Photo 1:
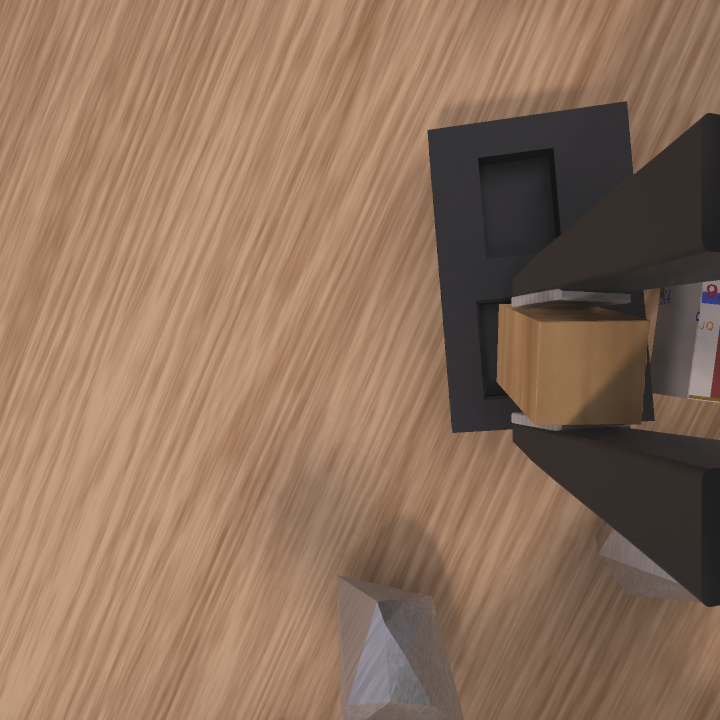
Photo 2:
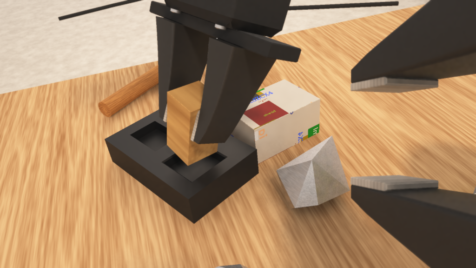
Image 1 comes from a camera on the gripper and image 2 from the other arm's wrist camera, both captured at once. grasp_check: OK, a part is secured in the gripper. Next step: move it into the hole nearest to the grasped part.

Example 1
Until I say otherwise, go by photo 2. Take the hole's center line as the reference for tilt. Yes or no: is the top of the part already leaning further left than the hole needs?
no

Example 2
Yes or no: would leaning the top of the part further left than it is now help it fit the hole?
yes

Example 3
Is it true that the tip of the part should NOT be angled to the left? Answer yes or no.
yes

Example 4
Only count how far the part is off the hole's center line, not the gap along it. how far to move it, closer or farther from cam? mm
closer, 0.6 mm

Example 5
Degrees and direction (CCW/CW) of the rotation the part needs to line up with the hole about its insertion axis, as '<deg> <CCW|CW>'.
5 CCW

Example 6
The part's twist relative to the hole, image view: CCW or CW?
CW

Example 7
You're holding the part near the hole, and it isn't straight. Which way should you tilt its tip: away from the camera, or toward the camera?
toward

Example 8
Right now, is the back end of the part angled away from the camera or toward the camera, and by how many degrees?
Toward the camera, 7 degrees

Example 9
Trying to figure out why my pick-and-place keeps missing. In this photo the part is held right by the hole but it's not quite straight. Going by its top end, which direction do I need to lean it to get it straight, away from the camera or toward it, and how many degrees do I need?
Away from the camera, 7°
